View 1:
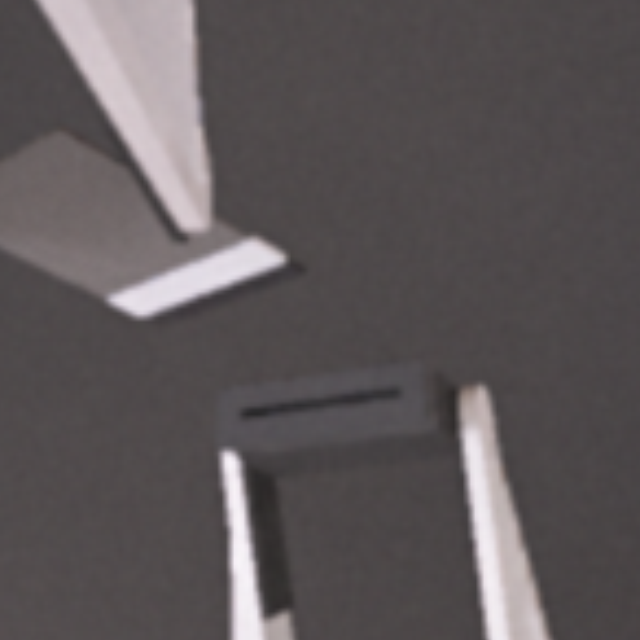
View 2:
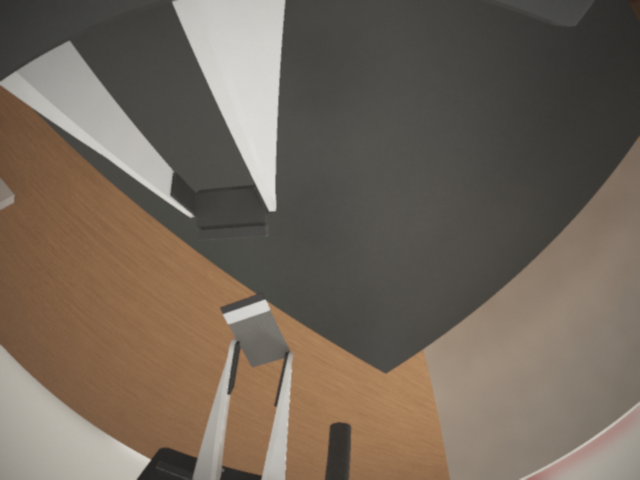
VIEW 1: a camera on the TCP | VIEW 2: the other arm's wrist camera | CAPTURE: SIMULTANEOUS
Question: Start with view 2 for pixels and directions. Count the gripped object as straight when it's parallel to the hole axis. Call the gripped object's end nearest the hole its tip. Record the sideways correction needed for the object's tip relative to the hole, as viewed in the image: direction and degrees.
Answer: Right, 19°

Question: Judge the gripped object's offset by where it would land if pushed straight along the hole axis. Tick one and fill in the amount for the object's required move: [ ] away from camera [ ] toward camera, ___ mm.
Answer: Toward camera, 5.0 mm

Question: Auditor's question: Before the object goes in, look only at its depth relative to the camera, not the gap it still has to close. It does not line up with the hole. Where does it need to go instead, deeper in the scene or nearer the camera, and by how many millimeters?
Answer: Nearer the camera, 5.0 mm

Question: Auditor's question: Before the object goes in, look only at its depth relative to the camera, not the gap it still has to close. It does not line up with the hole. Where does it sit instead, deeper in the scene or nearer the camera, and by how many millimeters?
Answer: Deeper in the scene, 5.0 mm
